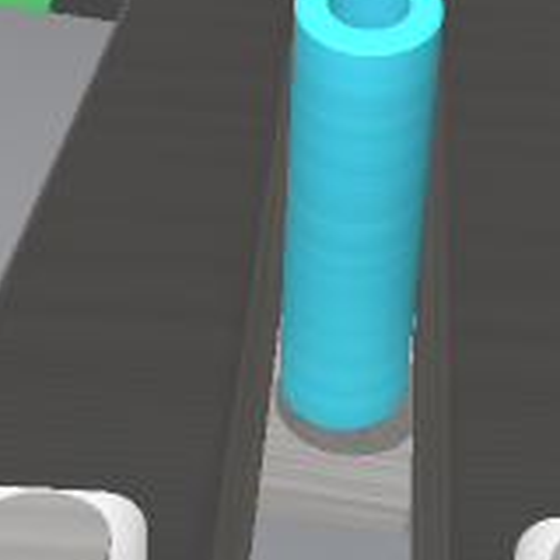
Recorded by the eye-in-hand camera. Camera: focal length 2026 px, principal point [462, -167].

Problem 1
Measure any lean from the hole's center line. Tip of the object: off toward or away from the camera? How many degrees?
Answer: Away, 3°
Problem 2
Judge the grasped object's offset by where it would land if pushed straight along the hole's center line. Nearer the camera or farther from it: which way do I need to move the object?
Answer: Farther from it.
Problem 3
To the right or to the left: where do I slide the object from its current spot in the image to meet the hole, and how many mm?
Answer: To the right, 0.6 mm
